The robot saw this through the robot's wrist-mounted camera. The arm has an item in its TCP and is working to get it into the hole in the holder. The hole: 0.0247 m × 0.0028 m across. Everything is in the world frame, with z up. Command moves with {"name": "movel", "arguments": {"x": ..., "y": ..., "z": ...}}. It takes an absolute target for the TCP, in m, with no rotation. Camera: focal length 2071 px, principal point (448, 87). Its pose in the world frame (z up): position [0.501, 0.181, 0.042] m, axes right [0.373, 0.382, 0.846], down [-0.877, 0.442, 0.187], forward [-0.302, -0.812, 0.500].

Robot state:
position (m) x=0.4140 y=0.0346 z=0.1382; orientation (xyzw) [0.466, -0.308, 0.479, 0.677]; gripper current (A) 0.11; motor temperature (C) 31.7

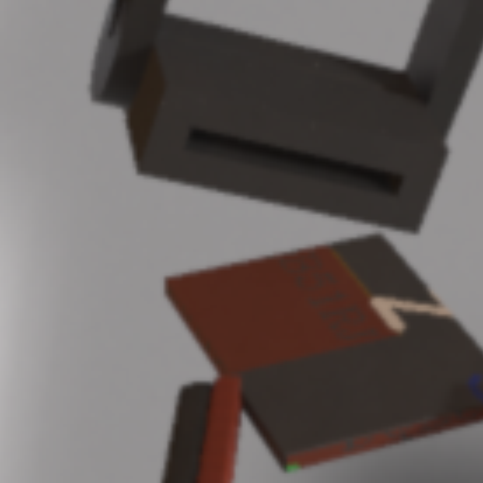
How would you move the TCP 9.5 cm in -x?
{"name": "movel", "arguments": {"x": 0.3190, "y": 0.0346, "z": 0.1382}}
